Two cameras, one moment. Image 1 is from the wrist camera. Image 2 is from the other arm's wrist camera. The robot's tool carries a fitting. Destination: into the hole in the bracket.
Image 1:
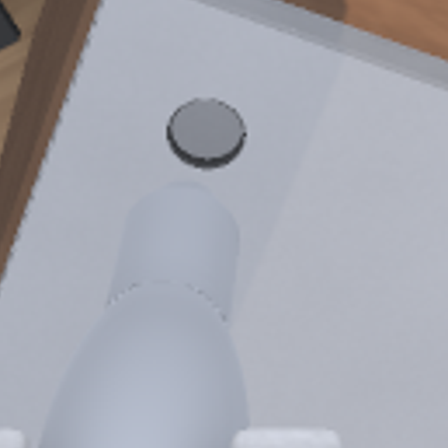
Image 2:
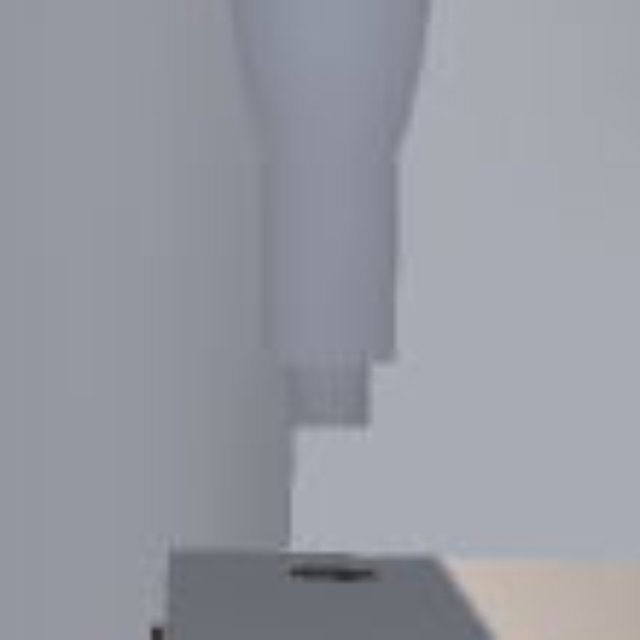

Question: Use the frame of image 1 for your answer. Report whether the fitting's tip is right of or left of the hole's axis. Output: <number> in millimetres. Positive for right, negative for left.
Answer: -1

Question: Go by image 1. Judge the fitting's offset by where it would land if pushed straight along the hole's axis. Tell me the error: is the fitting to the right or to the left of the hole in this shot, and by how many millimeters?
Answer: To the left, 1 millimeter

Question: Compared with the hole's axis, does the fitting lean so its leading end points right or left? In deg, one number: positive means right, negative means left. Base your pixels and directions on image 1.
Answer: 2

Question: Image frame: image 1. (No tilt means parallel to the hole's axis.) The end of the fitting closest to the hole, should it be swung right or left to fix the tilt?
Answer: It should be swung left.
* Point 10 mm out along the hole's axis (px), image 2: [338, 444]
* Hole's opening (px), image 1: [206, 134]
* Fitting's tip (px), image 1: [186, 209]
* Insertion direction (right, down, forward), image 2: [-0.03, 0.96, 0.29]
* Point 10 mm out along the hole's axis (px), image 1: [201, 188]

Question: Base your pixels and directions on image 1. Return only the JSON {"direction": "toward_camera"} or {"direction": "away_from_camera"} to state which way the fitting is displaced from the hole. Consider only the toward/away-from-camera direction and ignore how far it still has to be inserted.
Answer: {"direction": "away_from_camera"}
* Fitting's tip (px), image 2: [329, 424]
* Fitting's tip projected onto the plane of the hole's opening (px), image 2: [323, 576]
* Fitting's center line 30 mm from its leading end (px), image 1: [151, 415]
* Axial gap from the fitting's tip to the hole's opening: 12 mm
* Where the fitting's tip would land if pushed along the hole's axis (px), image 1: [192, 145]
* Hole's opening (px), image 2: [333, 573]

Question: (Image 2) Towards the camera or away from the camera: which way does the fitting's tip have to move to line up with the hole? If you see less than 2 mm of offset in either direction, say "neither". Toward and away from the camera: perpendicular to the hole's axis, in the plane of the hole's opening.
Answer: neither

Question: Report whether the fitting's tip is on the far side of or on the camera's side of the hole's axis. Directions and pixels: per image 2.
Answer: Camera's side
